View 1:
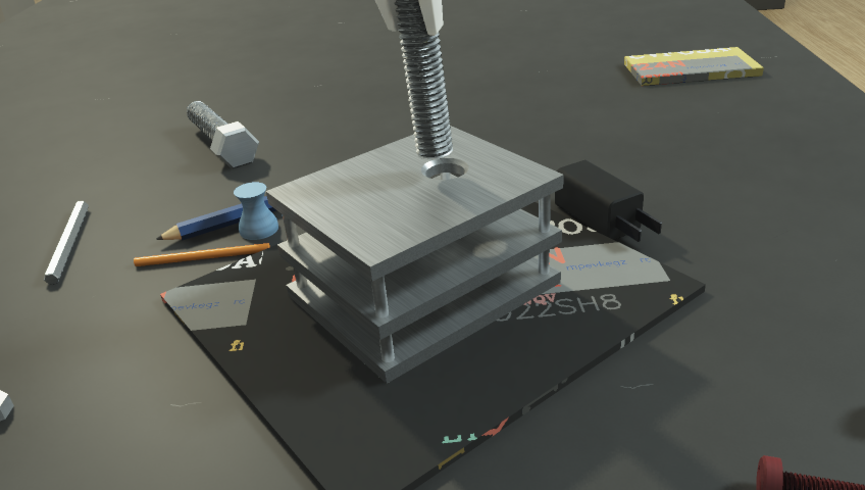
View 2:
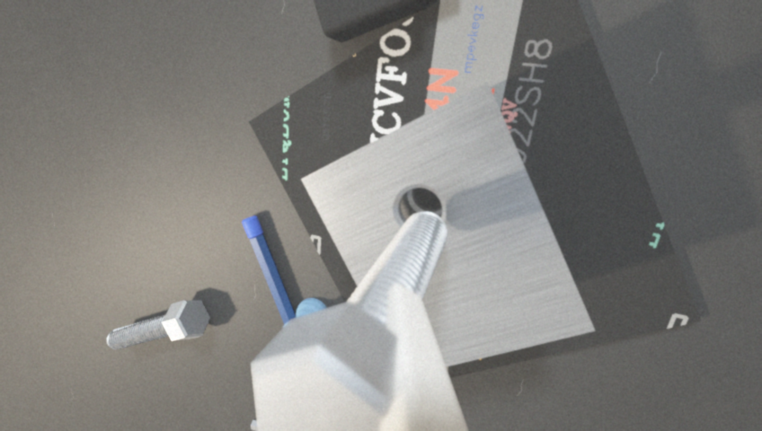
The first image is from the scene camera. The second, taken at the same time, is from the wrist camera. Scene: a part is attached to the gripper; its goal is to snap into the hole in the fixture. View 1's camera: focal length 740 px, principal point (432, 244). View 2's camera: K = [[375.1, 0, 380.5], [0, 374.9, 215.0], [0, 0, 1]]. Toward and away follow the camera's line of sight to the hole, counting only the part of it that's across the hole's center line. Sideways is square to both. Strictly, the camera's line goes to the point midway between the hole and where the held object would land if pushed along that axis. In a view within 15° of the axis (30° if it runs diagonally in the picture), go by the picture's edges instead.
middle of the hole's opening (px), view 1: (444, 168)
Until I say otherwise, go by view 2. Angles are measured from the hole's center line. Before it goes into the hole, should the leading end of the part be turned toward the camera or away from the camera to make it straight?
away
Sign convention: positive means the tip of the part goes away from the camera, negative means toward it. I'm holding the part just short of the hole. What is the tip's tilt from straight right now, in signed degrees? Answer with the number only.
-4
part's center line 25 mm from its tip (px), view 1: (427, 96)
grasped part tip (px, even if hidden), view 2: (426, 231)
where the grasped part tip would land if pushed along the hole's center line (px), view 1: (436, 174)
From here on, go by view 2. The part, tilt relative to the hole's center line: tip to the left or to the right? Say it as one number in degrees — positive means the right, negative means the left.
+1
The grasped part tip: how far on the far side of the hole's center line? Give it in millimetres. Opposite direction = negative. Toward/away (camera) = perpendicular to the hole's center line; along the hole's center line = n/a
+1.9
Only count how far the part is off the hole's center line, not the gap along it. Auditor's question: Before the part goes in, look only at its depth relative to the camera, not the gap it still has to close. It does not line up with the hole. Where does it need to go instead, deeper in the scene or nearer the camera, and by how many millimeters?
Nearer the camera, 1.9 mm
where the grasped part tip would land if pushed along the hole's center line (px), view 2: (430, 222)
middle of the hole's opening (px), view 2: (419, 210)
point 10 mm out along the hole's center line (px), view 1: (443, 147)
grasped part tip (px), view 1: (435, 152)
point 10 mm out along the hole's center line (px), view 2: (414, 218)
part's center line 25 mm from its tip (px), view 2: (409, 261)
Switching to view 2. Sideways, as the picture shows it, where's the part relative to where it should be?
Too far right
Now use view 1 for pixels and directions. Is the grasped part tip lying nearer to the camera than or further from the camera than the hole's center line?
nearer
